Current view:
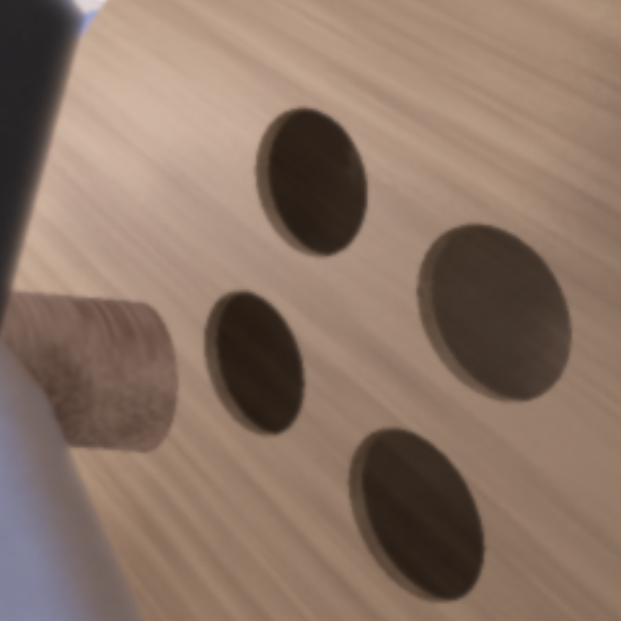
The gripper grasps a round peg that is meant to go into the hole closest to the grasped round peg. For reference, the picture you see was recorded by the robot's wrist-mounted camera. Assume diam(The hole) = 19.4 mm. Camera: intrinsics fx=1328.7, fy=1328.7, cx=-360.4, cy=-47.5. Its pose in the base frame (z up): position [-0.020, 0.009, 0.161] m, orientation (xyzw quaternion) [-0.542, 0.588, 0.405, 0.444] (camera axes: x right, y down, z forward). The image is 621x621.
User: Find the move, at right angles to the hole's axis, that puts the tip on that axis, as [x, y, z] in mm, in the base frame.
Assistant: [3.9, -2.3, 0.0]
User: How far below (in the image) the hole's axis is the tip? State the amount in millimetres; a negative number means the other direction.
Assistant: +3.2
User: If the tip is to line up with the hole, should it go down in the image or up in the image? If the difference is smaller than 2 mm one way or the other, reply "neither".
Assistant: up
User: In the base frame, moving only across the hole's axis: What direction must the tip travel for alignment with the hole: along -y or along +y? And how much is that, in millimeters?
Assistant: 2.3 mm -y
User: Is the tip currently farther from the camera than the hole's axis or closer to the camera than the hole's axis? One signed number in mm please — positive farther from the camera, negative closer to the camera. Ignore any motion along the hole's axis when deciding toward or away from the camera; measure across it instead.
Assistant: +3.2
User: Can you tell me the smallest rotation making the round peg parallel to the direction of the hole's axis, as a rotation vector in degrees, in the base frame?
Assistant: [8, -7, 0]
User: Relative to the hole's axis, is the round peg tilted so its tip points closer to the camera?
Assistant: yes
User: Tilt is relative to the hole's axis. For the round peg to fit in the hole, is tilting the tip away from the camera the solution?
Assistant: Yes
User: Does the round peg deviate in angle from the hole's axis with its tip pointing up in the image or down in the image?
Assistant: down
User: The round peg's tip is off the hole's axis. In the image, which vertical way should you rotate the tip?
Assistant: Up
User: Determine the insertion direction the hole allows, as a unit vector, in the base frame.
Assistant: [0.00, 0.00, -1.00]
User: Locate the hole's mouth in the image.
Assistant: (489, 311)
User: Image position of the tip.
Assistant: (139, 375)
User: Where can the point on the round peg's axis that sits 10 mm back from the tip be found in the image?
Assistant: (48, 368)
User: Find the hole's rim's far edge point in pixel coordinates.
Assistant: (420, 319)
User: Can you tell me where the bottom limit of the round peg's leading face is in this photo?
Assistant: (143, 452)
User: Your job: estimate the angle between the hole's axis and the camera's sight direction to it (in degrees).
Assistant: 42.8
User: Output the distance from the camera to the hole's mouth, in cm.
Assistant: 18.1 cm
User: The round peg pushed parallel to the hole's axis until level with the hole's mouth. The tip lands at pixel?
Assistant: (473, 343)
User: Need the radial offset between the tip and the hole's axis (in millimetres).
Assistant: 4.6
